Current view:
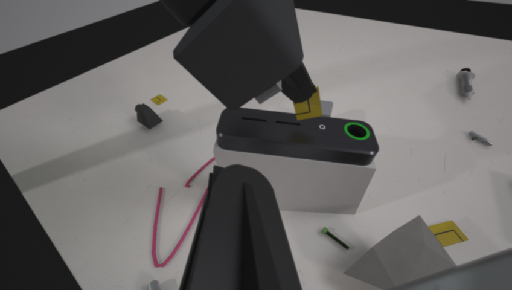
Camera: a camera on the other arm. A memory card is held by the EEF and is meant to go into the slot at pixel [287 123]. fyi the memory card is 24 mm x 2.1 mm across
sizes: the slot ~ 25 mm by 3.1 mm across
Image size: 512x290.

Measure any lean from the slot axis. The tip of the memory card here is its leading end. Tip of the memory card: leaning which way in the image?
Right
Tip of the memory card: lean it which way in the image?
Left
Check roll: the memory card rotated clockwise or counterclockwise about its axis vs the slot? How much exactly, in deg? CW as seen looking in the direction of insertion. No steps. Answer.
counterclockwise, 1 degree
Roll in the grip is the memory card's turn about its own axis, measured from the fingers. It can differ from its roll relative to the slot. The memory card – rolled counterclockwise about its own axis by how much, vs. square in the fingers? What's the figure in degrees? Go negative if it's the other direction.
-1
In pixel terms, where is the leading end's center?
(309, 117)
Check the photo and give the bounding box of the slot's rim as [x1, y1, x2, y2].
[275, 120, 300, 125]
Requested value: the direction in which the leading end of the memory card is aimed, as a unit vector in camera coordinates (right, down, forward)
[0.30, 0.68, 0.67]
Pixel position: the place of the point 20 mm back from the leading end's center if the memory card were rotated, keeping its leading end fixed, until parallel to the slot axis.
(314, 100)
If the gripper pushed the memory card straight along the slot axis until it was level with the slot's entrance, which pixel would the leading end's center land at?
(307, 126)
